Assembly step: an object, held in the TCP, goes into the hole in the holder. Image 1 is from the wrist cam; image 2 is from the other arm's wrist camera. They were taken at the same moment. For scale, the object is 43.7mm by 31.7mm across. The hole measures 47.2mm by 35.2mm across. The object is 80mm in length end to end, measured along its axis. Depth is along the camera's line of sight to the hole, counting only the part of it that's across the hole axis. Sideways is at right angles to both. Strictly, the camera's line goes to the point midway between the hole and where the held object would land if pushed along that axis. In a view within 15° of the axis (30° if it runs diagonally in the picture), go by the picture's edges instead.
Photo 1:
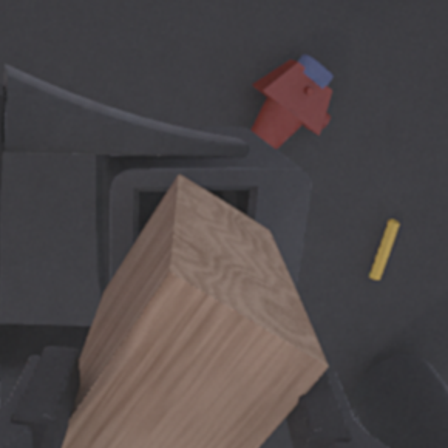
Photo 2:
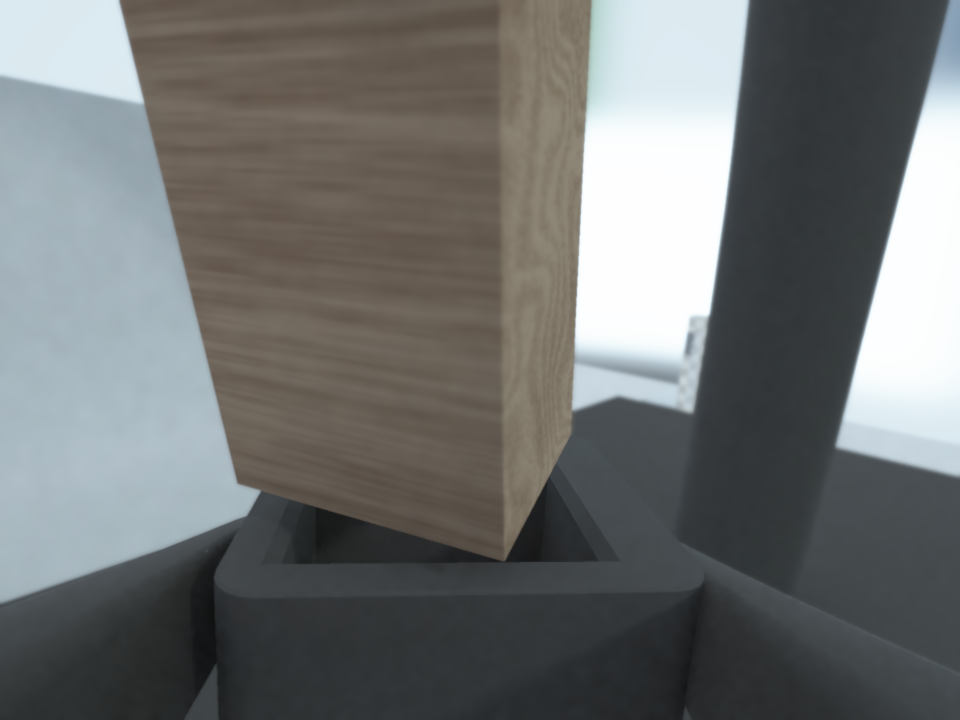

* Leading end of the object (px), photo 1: (185, 262)
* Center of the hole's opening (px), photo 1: (192, 262)
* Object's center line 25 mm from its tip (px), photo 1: (184, 294)
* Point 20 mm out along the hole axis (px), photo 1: (207, 292)
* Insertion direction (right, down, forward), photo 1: [-0.15, -0.44, 0.89]
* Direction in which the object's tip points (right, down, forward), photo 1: [0.08, -0.33, 0.94]
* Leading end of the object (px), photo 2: (413, 457)
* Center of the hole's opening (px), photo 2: (440, 502)
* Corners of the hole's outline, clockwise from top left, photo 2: (316, 462), (549, 465), (603, 554), (279, 556)
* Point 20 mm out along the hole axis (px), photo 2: (446, 391)
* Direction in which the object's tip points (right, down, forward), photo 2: [0.02, 0.90, 0.43]
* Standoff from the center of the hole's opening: 10.0 mm
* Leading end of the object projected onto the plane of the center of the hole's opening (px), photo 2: (410, 515)
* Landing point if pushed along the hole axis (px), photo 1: (178, 248)

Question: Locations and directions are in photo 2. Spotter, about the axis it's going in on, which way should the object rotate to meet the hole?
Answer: Counterclockwise

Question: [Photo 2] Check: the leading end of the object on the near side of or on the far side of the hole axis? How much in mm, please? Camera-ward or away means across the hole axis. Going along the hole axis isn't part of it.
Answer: 5.2 mm to the near side

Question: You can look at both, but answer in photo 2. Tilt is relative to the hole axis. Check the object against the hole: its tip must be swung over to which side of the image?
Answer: Left

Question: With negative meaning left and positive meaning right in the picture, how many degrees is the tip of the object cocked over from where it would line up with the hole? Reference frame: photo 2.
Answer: 6°

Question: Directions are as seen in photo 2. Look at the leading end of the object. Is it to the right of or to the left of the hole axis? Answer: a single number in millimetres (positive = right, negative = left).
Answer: -4.9

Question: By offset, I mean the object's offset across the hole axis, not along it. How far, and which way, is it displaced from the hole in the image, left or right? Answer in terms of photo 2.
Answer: 4.9 mm left

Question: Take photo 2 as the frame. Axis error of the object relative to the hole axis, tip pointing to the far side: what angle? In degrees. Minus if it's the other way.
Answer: 14

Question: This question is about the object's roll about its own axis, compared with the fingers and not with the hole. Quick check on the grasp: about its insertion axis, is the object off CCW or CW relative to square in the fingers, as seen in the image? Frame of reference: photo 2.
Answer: CW

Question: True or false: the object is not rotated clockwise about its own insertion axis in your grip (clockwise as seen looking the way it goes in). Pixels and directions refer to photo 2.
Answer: False

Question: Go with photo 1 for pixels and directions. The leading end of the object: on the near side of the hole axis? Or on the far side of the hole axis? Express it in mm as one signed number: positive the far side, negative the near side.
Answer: -6.8
